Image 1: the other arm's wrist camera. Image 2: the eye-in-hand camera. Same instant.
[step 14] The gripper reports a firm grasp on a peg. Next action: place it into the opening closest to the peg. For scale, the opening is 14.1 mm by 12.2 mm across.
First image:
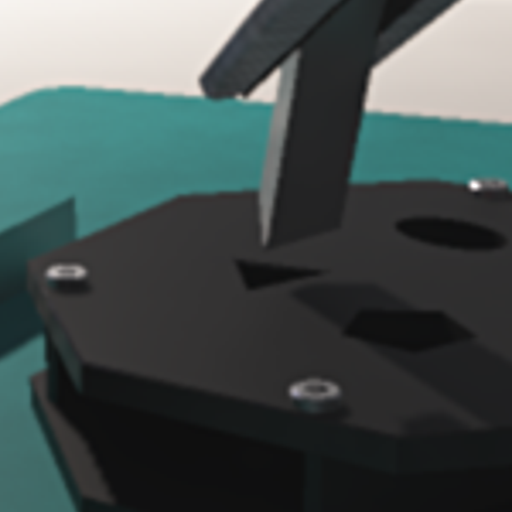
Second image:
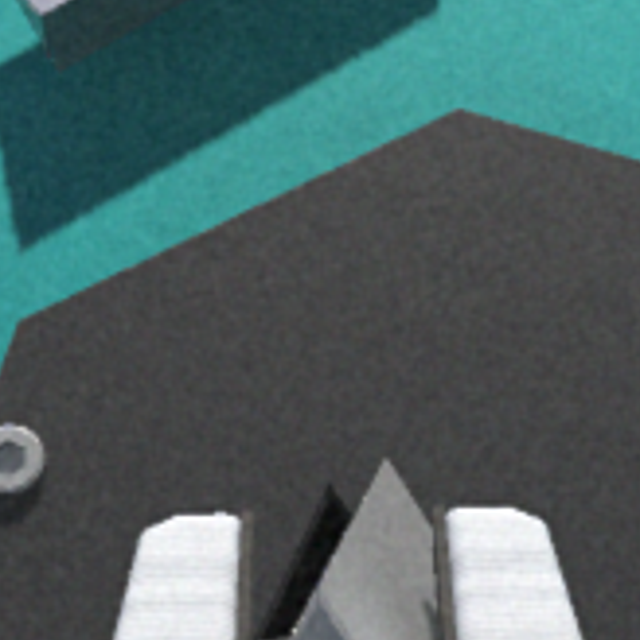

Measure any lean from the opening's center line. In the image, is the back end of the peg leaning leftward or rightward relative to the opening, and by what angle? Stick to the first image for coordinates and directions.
Rightward, 7°

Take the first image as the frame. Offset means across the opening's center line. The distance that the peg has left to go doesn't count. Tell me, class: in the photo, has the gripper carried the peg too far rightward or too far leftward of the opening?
It has carried it too far rightward.

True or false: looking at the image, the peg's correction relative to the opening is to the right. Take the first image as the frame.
False

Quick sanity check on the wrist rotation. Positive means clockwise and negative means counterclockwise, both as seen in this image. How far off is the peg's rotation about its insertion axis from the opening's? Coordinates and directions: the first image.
4°

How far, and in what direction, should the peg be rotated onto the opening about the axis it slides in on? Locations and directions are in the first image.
4 degrees counterclockwise

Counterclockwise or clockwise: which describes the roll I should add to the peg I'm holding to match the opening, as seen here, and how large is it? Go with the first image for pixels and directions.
Counterclockwise, 4°.

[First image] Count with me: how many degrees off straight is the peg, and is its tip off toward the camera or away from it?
21 degrees, away from the camera.

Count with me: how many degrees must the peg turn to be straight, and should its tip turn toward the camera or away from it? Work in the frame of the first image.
21 degrees, toward the camera.

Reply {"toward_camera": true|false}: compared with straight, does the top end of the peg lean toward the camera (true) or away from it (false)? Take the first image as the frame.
{"toward_camera": true}

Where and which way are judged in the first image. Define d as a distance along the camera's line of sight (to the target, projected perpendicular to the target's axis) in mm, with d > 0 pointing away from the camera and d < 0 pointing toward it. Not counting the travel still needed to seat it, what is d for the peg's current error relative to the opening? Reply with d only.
4.2
